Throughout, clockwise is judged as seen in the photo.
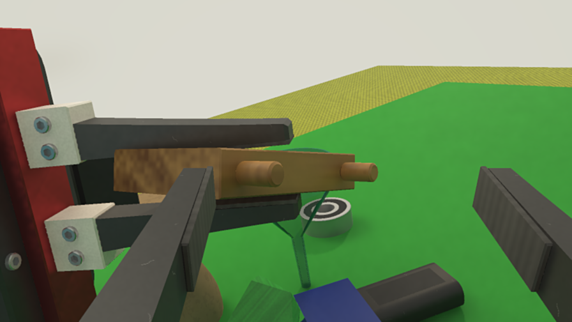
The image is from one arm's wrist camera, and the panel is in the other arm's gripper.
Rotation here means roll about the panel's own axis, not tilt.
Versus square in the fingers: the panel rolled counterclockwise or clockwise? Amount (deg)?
clockwise, 16°
